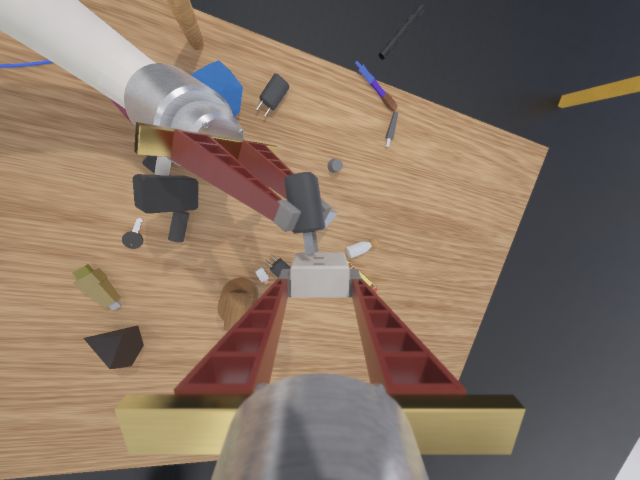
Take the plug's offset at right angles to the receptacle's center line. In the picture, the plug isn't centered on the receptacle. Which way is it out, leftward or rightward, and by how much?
Leftward, 4.5 mm

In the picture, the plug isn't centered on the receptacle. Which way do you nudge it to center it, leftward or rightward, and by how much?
Rightward, 4.5 mm

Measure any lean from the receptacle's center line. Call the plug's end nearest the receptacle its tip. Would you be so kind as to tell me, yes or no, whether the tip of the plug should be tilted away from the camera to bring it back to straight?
Yes

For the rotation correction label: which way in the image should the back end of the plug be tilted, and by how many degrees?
Right, 8°

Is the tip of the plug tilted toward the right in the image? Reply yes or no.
yes

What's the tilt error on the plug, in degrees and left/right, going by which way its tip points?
8° right
